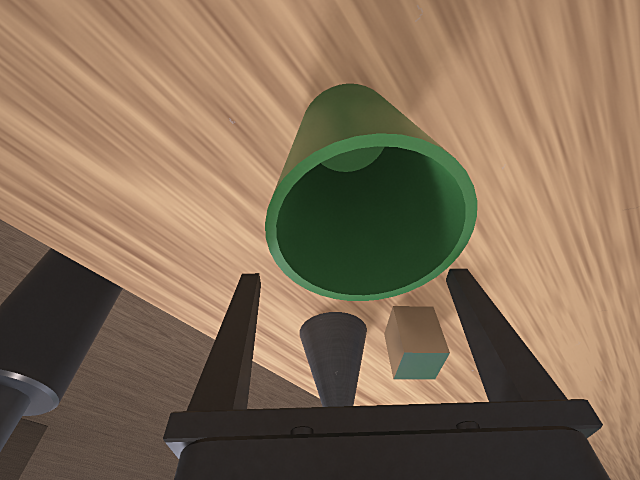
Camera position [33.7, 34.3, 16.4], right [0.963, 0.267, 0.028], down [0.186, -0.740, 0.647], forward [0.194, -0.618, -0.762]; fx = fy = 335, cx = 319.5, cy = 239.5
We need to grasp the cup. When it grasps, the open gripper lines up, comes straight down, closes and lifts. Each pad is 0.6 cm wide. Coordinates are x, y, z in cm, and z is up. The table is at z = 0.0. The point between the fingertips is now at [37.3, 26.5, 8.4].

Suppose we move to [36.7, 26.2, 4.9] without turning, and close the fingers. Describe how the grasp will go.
A finger hits the cup on the way in.
